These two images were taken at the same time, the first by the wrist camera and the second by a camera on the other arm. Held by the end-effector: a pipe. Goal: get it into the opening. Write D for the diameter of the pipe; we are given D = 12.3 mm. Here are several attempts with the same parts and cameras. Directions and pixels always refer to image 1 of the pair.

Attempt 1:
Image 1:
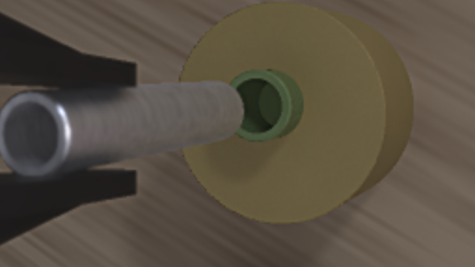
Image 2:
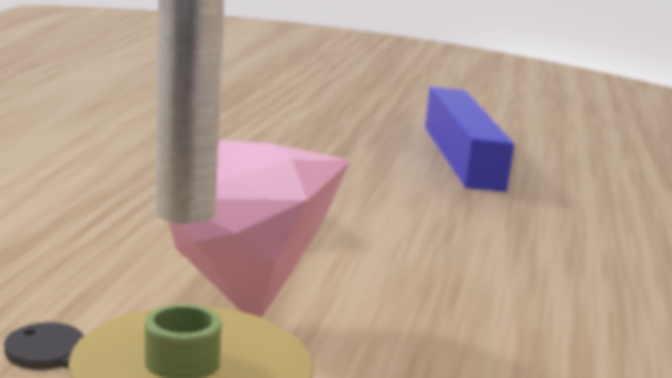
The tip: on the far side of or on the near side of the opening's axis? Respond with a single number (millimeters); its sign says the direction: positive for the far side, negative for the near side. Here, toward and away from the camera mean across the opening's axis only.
0
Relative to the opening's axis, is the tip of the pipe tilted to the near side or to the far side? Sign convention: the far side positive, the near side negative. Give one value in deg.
0
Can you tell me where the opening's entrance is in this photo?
x=256, y=106
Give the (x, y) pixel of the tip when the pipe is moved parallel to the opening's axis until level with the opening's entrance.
x=255, y=106

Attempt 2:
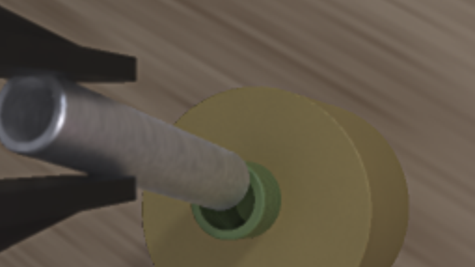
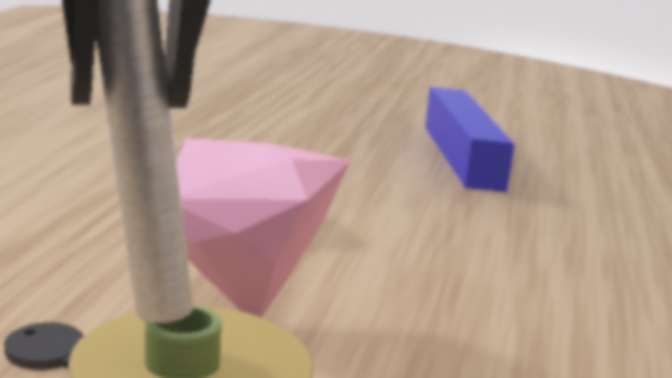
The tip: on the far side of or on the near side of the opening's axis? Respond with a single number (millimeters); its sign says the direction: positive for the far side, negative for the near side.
0
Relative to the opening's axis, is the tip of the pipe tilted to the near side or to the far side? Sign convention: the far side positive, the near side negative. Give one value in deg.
0
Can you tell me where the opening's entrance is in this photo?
x=226, y=200
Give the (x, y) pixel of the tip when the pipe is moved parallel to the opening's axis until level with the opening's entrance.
x=226, y=180

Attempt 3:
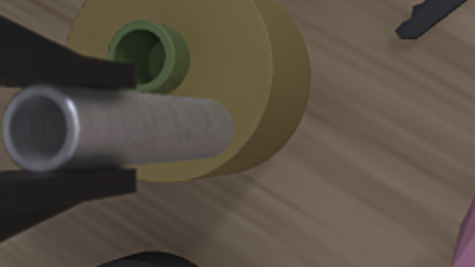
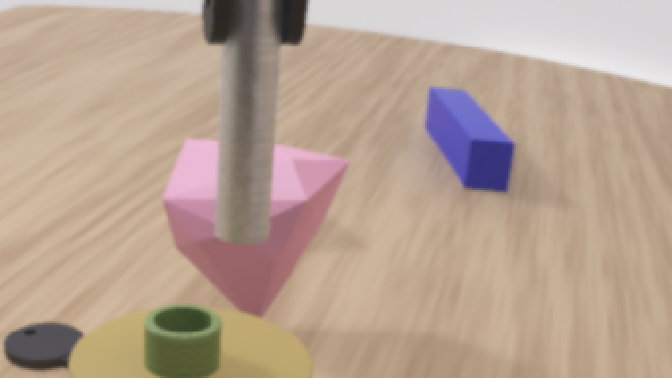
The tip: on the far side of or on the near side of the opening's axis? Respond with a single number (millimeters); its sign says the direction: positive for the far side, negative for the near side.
-21
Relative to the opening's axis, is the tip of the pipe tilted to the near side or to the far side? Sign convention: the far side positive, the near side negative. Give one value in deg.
0
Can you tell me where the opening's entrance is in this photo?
x=139, y=56
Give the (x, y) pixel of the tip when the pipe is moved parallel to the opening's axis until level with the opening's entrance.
x=222, y=128

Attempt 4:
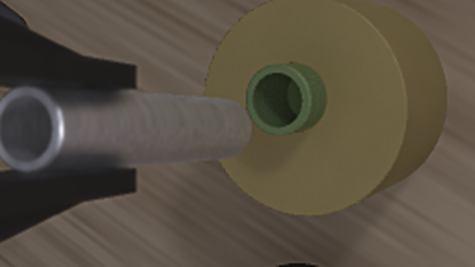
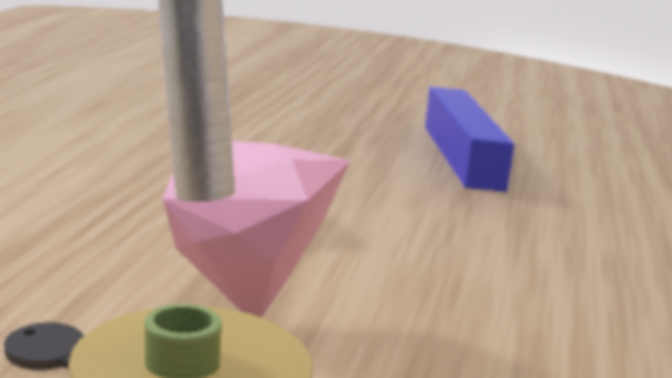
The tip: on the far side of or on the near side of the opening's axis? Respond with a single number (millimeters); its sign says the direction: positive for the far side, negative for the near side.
0
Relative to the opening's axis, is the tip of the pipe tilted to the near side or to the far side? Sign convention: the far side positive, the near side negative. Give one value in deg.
5
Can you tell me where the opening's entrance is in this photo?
x=277, y=100
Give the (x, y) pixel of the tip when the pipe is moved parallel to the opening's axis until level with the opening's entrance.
x=280, y=117

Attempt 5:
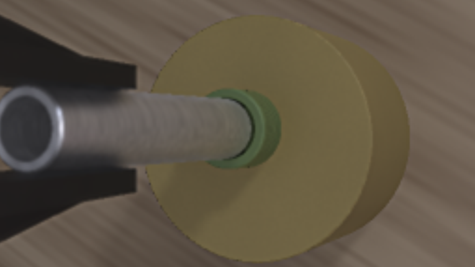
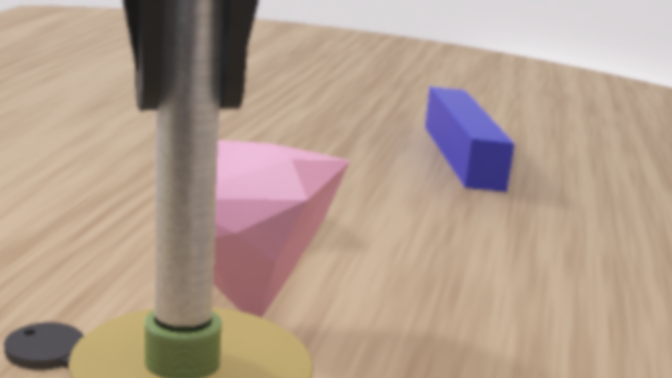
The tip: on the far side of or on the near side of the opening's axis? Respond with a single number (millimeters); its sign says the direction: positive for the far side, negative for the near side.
0
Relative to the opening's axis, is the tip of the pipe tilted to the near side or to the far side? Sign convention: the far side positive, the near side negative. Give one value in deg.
0
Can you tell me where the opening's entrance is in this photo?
x=226, y=128
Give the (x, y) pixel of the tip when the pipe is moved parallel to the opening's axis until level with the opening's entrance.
x=226, y=128

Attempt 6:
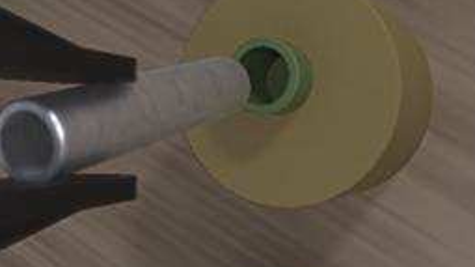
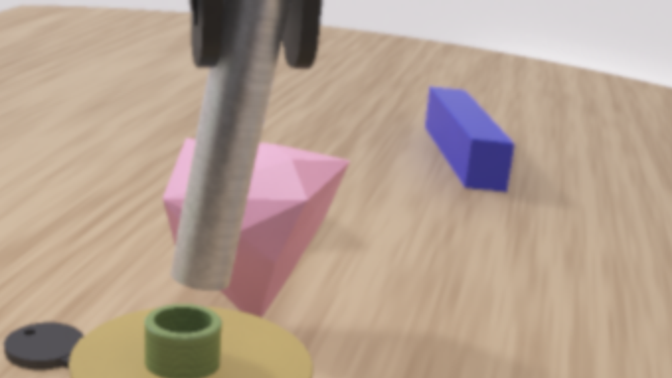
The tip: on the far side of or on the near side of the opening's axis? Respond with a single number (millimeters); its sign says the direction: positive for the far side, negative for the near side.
4
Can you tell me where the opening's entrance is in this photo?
x=261, y=75
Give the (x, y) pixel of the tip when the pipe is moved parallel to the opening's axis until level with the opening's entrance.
x=243, y=88
